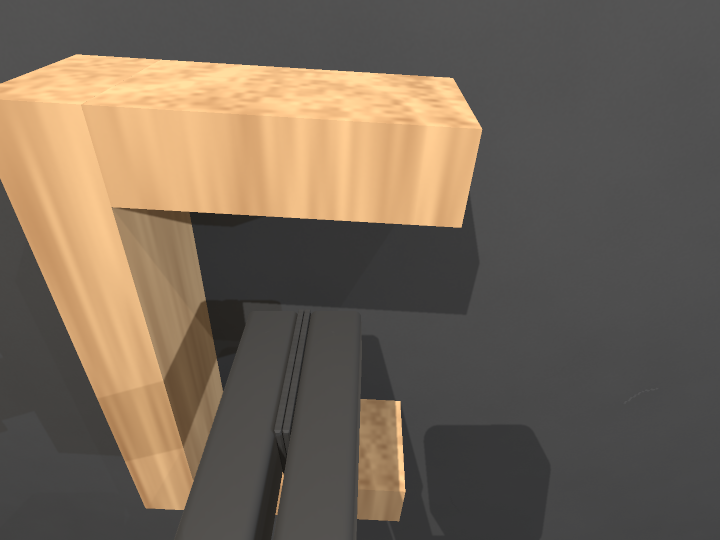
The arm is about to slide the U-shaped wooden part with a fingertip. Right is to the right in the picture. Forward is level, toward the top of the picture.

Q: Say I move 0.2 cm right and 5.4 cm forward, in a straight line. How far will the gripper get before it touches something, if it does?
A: About 3.8 cm

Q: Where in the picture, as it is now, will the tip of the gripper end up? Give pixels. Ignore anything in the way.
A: [297, 137]

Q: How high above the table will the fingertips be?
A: 1.5 cm
